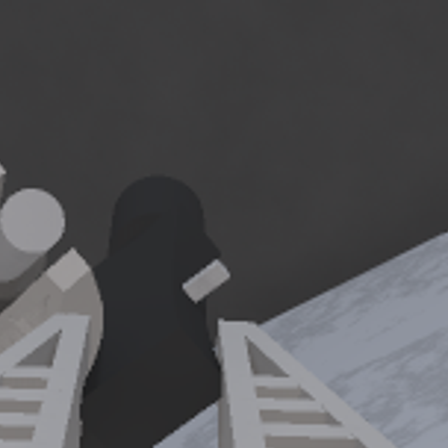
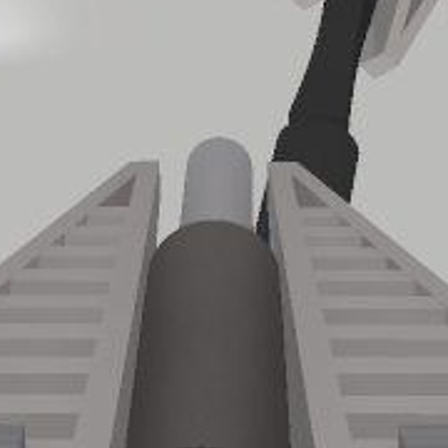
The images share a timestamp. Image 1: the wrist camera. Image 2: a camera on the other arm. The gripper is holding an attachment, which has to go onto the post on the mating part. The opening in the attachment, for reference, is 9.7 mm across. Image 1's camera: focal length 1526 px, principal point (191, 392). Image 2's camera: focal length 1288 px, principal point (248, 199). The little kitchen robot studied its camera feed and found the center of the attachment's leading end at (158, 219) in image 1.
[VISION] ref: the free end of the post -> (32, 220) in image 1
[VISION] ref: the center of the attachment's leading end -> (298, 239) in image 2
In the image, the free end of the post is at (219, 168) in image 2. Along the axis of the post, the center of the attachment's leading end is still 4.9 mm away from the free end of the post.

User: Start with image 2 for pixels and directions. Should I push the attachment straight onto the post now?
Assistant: No. Tilt the attachment's back end 12 degrees to the left and 27 degrees further from the camera, pivoting on its leading end. Move the attachment 11.3 mm to the left and 13.8 mm nearer to the camera. Then slide it straight on.
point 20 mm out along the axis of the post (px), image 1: (53, 197)
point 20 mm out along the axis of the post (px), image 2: (221, 123)
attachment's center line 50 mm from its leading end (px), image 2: (344, 22)
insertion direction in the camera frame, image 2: [0.00, 0.38, -0.93]
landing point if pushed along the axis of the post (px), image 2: (299, 253)
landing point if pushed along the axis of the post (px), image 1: (151, 224)
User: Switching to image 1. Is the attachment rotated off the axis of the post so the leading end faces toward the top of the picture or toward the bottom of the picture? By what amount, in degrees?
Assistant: up, 26 degrees
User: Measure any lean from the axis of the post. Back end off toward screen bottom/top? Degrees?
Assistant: Toward screen bottom, 26°
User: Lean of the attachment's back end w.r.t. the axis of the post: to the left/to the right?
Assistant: left
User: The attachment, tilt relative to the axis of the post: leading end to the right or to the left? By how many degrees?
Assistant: right, 12 degrees
